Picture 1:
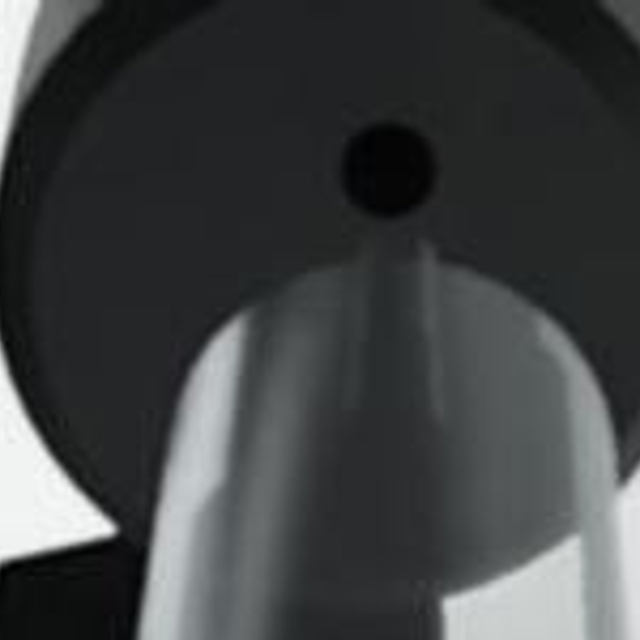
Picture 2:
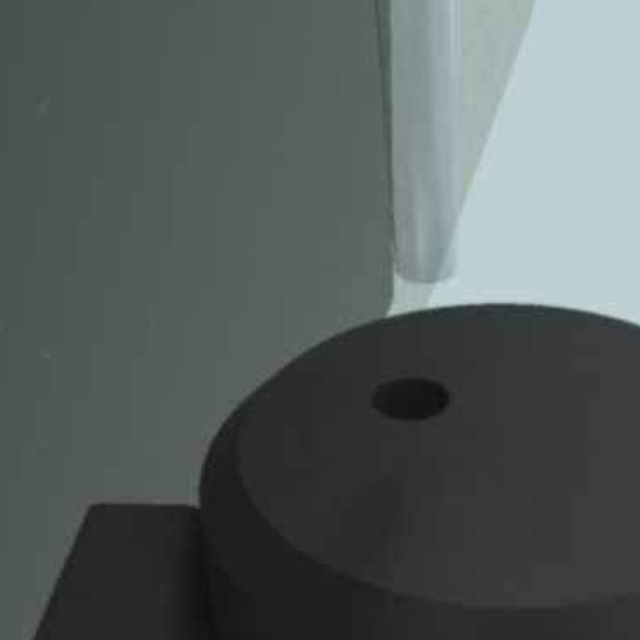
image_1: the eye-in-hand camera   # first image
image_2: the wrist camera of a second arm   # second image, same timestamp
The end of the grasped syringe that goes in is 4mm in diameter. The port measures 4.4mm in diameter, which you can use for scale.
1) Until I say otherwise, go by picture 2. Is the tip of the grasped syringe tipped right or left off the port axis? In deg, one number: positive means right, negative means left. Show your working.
Tip at x=426, y=268
10 mm back along its center line: x=419, y=83
If it were straight, that would be at x=423, y=81
The difference has a component of 3.3 px left
At about 20.8 px/mm, that's 3.3 / 20.8 = 0.2 mm
Its back end leans asin(0.2 / 10) = 1° that way, so its tip points right
=> 1
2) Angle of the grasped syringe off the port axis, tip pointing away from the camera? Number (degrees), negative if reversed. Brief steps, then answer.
If it were straight, the grasped syringe would be seen about 63° from end-on
It's seen about 61° from end-on
Its back end leans 63 - 61 = 2° toward the camera, so its tip points away from the camera
=> 2
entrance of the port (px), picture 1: x=388, y=170
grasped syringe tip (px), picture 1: x=397, y=262
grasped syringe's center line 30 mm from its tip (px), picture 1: x=388, y=579
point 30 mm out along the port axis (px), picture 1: x=401, y=461
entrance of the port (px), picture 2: x=410, y=398
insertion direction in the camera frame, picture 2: [-0.02, 0.80, 0.60]
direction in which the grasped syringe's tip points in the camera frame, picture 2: [0.00, 0.78, 0.62]
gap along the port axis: 8.1 mm
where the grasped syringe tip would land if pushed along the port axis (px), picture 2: x=429, y=399
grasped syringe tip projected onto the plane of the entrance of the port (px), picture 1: x=394, y=192
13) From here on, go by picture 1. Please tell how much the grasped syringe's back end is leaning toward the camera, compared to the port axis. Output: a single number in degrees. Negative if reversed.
0
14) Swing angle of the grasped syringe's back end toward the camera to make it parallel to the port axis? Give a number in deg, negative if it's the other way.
0
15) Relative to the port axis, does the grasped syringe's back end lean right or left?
left
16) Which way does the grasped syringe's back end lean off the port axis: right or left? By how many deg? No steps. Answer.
left, 2°
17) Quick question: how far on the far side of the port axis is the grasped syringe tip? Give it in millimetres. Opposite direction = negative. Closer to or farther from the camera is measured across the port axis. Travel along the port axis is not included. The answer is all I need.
1.0
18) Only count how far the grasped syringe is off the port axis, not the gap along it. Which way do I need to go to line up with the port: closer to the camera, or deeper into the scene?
Closer to the camera.
